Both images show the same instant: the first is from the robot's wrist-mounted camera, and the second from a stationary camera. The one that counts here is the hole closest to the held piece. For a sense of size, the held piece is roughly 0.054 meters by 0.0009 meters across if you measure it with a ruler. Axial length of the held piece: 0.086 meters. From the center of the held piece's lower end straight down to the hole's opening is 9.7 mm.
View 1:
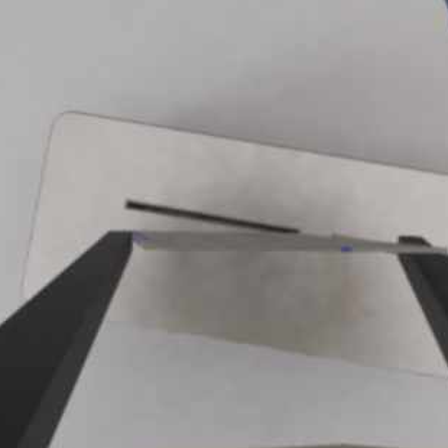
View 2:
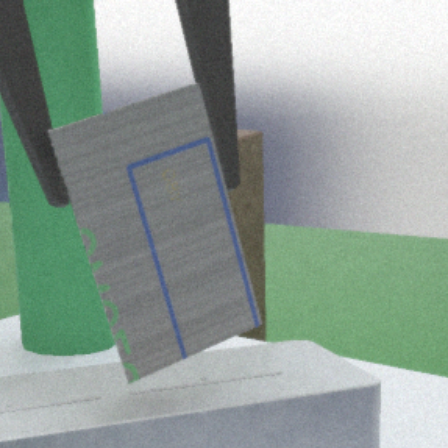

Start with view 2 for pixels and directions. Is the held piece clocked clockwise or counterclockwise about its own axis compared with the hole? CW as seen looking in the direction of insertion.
counterclockwise
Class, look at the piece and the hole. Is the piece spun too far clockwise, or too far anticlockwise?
anticlockwise
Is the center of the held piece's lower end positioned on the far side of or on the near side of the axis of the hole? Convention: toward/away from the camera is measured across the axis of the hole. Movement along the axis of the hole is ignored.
far side
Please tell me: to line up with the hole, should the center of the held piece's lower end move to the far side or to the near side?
near side
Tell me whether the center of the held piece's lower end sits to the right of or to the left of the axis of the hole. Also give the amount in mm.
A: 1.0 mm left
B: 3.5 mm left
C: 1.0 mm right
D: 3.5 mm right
B
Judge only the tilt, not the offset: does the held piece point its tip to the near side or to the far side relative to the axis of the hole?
far side
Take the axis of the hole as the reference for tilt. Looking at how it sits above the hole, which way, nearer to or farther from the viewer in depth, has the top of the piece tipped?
Toward the viewer
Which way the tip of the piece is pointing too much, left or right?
It points too much to the right.
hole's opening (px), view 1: [213, 218]
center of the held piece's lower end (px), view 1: [215, 233]
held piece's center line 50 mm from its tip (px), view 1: [255, 240]
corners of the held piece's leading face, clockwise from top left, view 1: [128, 230], [296, 233], [296, 236], [127, 233]
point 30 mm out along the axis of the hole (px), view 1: [206, 214]
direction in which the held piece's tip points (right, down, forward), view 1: [-0.24, 0.00, 0.97]
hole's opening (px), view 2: [208, 382]
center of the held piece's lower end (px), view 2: [197, 353]
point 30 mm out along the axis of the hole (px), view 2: [205, 297]
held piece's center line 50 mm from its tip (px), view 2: [157, 214]
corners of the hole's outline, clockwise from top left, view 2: [131, 392], [279, 372], [281, 373], [133, 394]
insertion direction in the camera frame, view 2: [-0.04, 0.94, 0.34]
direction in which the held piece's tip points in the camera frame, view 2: [0.17, 0.88, 0.45]
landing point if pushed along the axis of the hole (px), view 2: [198, 379]
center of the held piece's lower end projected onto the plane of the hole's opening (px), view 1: [216, 233]
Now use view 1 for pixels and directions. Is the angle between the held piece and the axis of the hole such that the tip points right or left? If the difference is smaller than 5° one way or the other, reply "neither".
left
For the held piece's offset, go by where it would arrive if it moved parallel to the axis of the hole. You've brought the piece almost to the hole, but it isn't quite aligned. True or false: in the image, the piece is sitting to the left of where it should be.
False
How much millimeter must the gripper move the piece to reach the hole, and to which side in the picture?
1.2 mm to the left
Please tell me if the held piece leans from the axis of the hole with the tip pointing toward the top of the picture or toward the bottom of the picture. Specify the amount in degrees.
up, 2.6°
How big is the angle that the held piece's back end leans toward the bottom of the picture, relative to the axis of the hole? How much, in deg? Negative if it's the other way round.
2.6
